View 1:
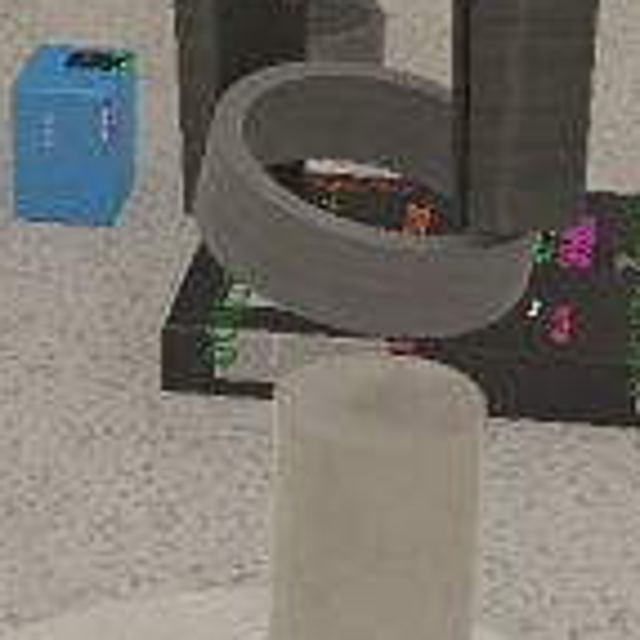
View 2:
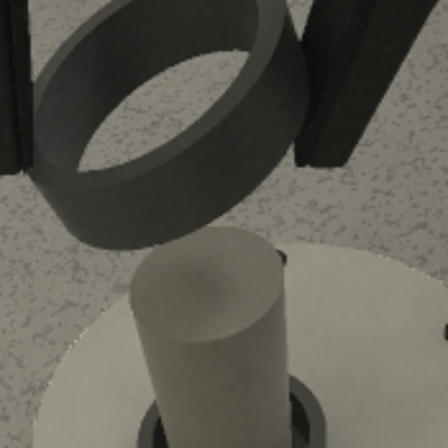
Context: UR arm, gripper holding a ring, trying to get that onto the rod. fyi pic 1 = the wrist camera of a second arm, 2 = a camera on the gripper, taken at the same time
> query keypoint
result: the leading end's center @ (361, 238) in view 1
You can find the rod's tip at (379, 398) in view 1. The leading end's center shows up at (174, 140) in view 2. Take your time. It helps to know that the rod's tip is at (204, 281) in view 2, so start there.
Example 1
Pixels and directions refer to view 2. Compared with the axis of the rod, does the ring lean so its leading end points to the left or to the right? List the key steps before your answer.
Leading end at (174, 140)
10 mm back along its center line: (145, 83)
If it were straight, that would be at (163, 75)
The difference has a component of 19.4 px to the left
At about 7.56 px/mm, that's 19.4 / 7.56 = 2.6 mm
Its tail end leans asin(2.6 / 10) = 15° that way, so its leading end points to the right
So: right

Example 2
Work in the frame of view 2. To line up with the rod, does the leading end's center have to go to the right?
yes

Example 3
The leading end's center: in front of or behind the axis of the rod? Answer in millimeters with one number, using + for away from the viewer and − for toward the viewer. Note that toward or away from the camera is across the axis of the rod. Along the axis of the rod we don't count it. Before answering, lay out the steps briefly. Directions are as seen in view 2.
View 2: leading end at (174, 140), rod at (204, 281)
View 1: leading end at (361, 238), rod at (379, 398)
Let g be the gap along the axis, d the offset away from view 2's camera, and s the offset to the right in view 2
s ≈ -1.1 mm
In view 2 it looks 20.3 mm out along the axis: 0.71 g + 0.71 d = 20.3
In view 1 it looks 18.6 mm out along the axis: 0.9 g - 0.33 d + 0.29 s = 18.6
Solving: g = 23.1 mm, d = 5.5 mm
So: 5.5

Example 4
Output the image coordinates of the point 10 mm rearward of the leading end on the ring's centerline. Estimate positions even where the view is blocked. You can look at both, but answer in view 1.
(381, 166)

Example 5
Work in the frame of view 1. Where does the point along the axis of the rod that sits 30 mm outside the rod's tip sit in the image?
(388, 168)

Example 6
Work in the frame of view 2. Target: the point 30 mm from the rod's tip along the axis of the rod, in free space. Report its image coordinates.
(178, 119)

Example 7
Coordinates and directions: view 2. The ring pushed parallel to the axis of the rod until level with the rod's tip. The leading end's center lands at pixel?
(194, 259)

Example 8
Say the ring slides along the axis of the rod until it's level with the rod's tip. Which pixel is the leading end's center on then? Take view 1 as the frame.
(354, 415)

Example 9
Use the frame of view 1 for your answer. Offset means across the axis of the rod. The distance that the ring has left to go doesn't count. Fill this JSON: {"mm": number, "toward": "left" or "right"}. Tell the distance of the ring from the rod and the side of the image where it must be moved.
{"mm": 2.9, "toward": "right"}
